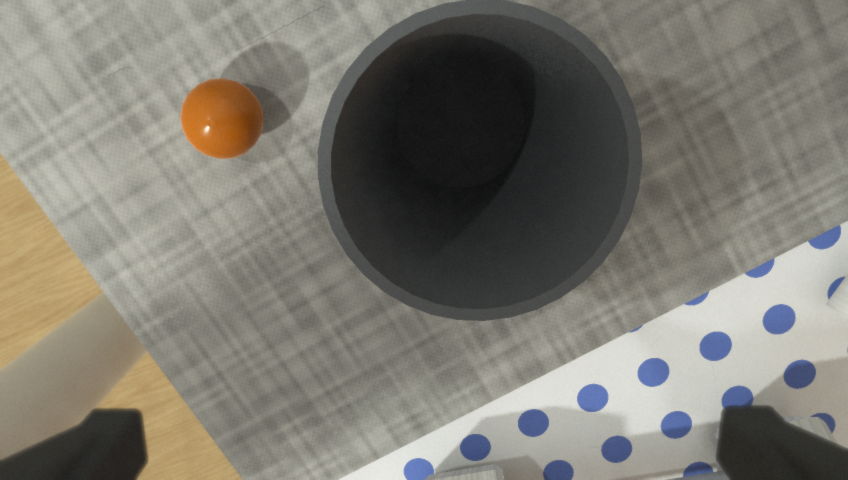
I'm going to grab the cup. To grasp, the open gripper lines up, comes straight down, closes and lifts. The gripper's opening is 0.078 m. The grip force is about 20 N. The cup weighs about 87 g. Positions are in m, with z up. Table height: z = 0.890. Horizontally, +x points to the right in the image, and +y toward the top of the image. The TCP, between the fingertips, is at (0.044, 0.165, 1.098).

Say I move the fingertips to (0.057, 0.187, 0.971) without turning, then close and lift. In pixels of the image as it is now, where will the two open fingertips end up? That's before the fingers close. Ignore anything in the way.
(343, 145) and (600, 143)

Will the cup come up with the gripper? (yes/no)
no

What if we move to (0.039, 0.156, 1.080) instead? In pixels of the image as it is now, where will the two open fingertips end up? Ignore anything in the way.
(160, 423) and (631, 421)
